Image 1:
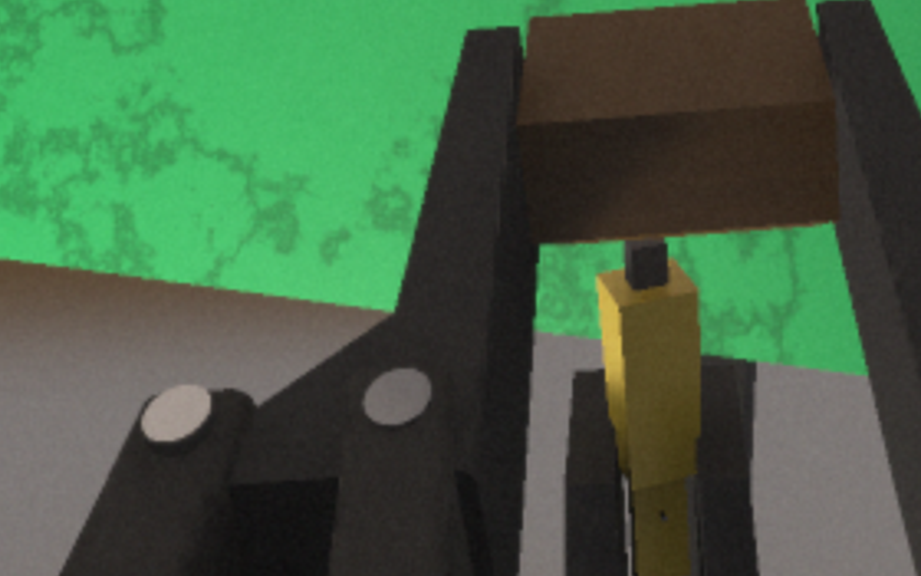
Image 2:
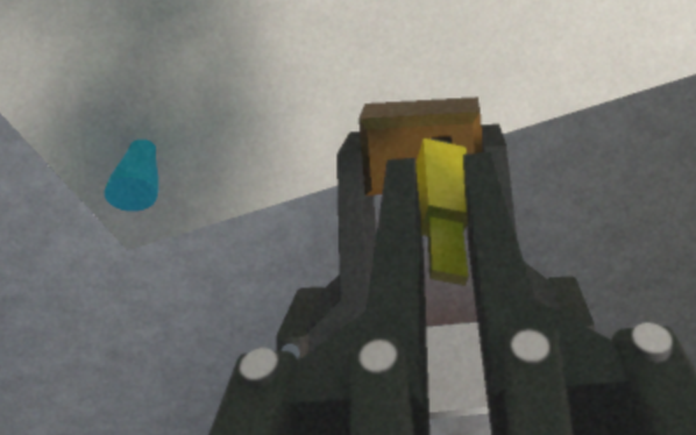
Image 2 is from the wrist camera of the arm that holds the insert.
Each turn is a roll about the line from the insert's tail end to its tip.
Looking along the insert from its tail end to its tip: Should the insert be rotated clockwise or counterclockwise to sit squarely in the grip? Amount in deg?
counterclockwise, 19 degrees
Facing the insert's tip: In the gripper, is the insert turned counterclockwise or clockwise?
counterclockwise
